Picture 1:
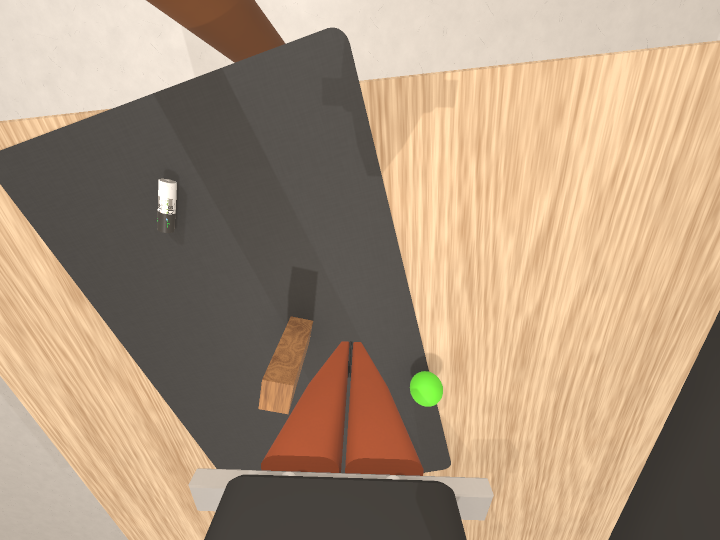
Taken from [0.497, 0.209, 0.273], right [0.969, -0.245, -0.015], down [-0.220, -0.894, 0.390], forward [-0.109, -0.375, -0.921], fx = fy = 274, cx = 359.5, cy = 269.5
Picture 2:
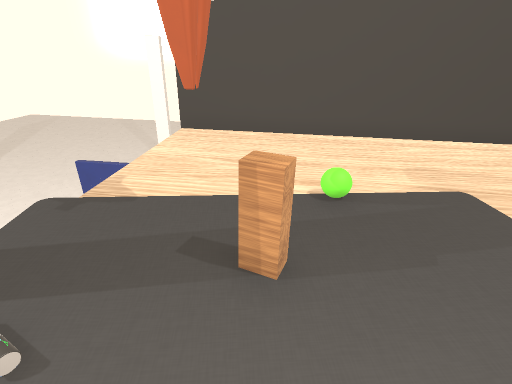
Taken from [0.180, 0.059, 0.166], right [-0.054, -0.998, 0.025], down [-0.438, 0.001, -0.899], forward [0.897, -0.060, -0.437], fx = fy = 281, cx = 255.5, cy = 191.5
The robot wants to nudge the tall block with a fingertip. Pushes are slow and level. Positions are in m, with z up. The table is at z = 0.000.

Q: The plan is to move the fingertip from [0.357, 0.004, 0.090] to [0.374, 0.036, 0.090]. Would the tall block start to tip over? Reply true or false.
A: true
